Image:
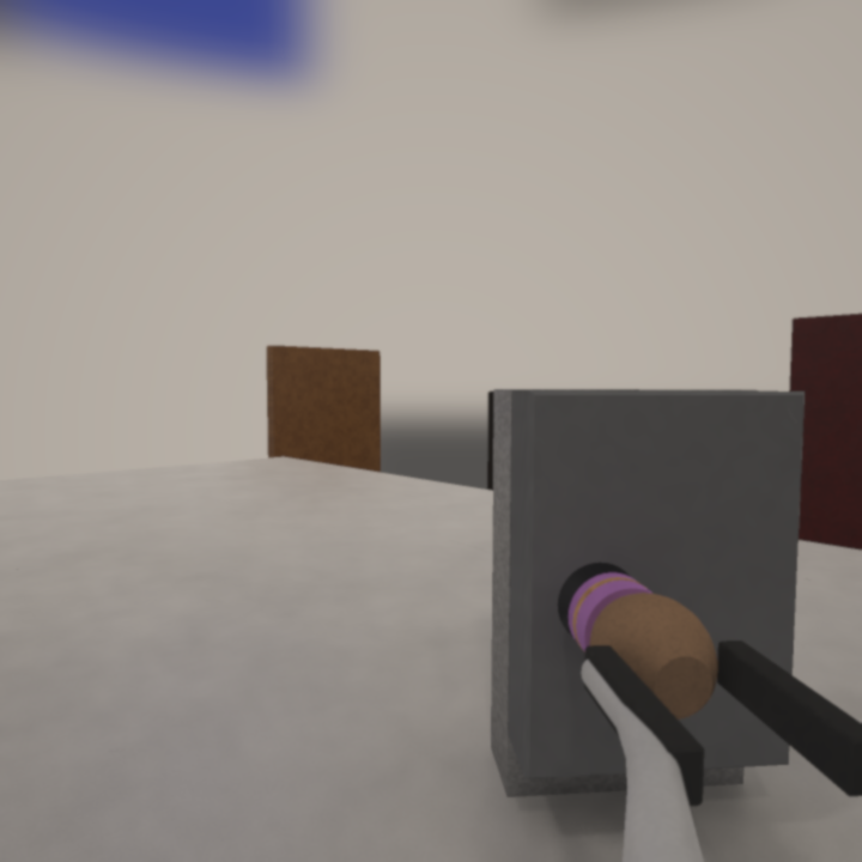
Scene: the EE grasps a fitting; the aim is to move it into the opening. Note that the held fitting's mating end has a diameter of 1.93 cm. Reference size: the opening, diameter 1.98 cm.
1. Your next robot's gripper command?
It's lined up and straight, so slide it straight in.
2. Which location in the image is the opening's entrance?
(598, 603)
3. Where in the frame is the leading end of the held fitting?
(602, 607)
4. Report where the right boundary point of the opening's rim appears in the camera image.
(639, 602)
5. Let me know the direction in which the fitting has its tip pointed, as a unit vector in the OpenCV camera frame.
[-0.09, -0.07, 0.99]
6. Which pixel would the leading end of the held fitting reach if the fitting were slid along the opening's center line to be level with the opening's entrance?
(598, 603)
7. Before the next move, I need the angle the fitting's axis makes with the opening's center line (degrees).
0 deg
